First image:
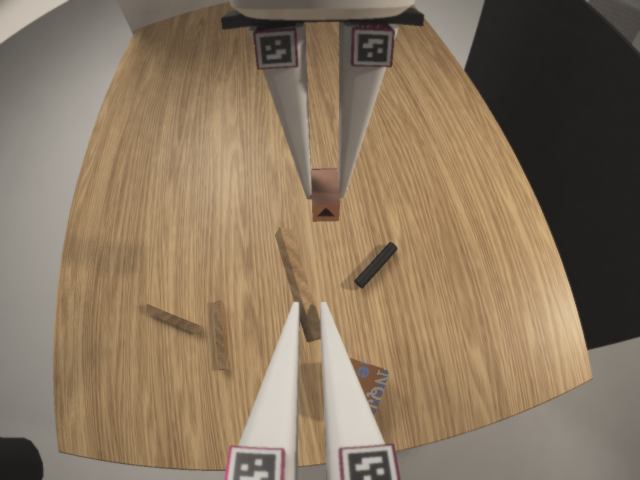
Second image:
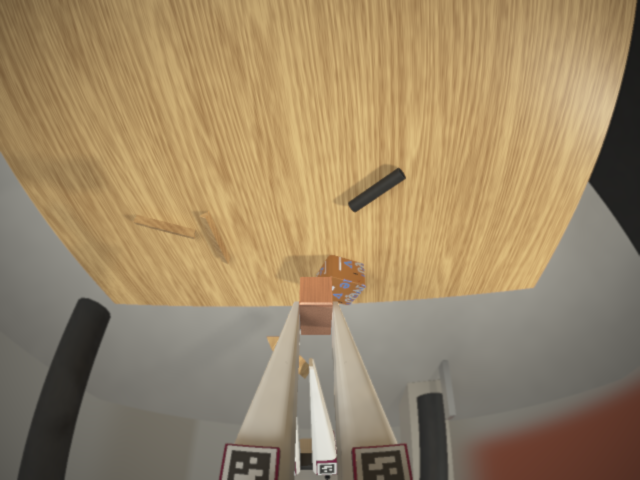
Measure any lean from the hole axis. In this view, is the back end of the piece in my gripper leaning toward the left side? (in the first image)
No
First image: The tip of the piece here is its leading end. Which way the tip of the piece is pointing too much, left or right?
It points too much to the left.
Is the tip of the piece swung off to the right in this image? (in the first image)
No.
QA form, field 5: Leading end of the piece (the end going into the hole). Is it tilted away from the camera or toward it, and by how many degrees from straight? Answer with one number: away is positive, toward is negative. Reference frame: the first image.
-7°
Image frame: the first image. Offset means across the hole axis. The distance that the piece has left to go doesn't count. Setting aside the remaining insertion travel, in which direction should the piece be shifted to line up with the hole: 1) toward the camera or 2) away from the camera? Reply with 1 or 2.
2
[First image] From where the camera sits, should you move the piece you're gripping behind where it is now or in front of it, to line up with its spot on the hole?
Behind
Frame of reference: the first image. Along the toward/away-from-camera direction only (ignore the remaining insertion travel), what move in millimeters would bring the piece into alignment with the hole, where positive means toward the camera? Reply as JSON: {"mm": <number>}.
{"mm": -3.9}
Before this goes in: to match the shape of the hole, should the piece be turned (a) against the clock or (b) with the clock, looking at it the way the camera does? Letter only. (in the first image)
b
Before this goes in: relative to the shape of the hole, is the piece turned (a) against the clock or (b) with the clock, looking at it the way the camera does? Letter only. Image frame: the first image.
a
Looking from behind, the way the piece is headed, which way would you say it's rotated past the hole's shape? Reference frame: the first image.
Counterclockwise.
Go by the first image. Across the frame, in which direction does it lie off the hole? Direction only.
left
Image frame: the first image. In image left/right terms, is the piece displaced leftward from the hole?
Yes
